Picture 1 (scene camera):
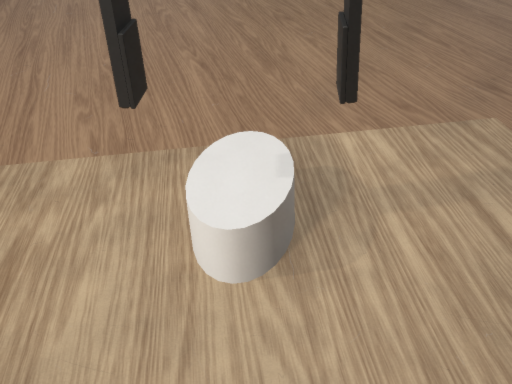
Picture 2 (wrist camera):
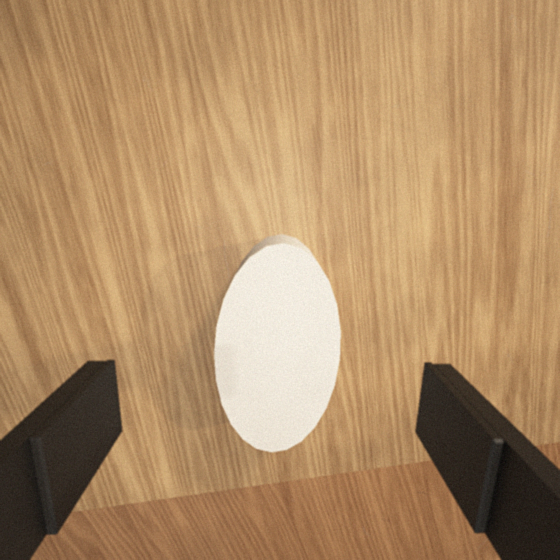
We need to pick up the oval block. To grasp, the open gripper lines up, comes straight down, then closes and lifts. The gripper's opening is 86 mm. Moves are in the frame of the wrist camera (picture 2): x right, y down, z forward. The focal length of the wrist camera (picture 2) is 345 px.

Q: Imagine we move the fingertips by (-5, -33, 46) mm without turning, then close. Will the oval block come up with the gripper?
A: Yes.

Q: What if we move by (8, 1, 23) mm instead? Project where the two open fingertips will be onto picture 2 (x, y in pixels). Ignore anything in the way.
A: (173, 377) and (416, 379)

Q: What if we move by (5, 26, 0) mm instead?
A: (138, 485) and (436, 485)

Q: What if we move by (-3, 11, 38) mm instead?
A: (157, 392) and (373, 393)

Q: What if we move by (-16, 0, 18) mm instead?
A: (97, 377) and (350, 379)

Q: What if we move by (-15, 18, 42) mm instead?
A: (130, 404) and (341, 406)

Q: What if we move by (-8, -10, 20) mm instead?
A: (123, 345) and (372, 347)

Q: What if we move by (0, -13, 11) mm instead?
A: (136, 343) and (404, 346)

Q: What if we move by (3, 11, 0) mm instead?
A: (131, 435) and (430, 436)
